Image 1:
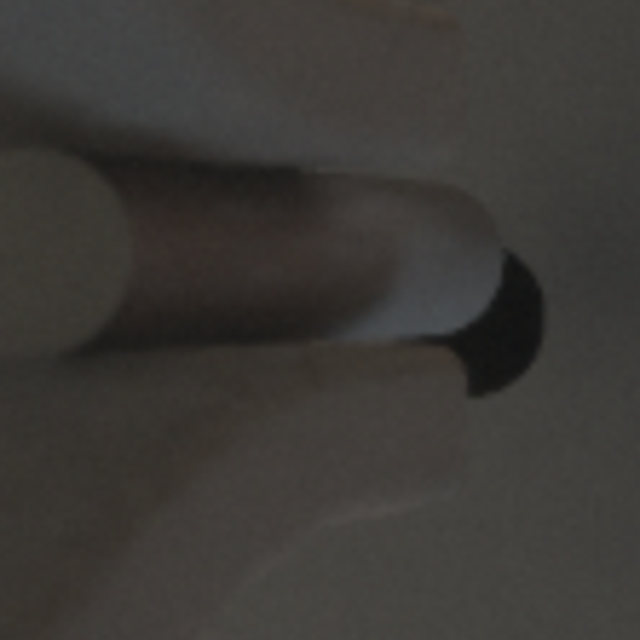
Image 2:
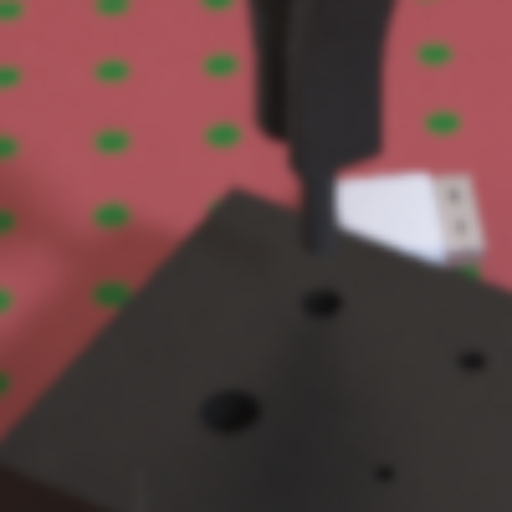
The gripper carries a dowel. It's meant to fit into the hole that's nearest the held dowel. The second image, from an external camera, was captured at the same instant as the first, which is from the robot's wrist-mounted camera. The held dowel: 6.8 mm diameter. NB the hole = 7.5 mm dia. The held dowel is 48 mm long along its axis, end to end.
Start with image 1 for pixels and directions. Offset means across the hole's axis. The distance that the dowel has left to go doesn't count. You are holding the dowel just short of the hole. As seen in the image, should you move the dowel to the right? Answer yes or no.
No
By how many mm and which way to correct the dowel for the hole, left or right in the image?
1 mm left
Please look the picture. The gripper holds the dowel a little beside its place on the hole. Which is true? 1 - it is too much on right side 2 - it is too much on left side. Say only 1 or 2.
1
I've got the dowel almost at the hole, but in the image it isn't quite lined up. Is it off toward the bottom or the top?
top
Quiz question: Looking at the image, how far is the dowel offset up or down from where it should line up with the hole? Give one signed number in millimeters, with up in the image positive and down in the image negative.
+3 mm
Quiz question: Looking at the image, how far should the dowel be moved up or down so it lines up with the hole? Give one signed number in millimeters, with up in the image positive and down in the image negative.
-3 mm
